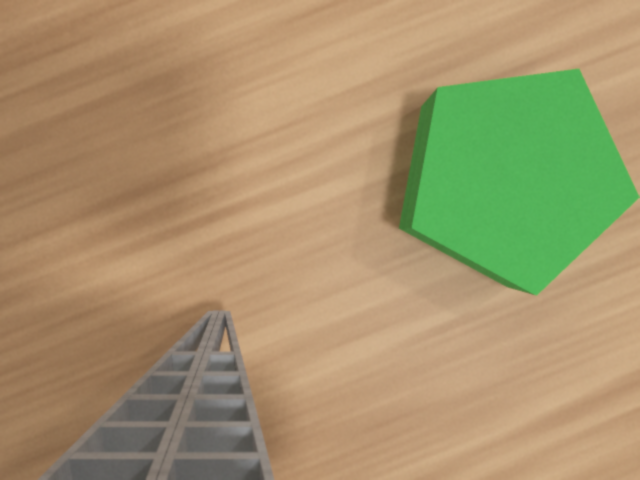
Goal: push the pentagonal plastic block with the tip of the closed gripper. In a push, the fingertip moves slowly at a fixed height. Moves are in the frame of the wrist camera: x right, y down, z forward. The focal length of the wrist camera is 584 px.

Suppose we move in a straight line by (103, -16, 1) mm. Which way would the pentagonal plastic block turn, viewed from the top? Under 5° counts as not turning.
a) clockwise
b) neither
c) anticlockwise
c

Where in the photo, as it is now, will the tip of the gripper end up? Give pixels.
(587, 258)

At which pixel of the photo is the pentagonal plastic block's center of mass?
(506, 179)

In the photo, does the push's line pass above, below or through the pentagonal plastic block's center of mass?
Below it

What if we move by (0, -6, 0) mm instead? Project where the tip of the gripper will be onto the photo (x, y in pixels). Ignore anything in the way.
(219, 296)
